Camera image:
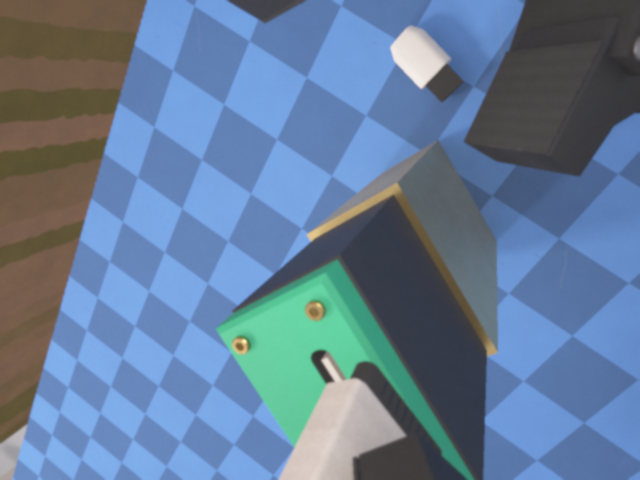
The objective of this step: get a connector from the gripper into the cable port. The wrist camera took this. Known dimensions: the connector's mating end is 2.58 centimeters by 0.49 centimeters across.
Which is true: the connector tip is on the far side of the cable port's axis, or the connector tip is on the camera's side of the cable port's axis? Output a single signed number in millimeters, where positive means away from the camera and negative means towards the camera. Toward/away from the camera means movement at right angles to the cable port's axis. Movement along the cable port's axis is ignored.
-7.3
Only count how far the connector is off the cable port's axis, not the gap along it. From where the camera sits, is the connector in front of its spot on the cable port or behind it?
in front
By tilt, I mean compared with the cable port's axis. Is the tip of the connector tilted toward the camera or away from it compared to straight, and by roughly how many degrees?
Toward the camera, 15°
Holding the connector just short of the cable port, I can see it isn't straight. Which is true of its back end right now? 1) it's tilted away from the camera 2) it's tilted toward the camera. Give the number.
1
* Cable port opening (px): [349, 401]
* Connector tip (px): [400, 409]
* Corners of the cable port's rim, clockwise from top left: [306, 354], [326, 346], [391, 448], [370, 454]
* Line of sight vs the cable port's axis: 42°
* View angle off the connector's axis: 55°
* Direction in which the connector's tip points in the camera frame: [0.40, -0.53, 0.75]
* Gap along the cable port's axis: 4.3 mm
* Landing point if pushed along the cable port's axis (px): [404, 395]
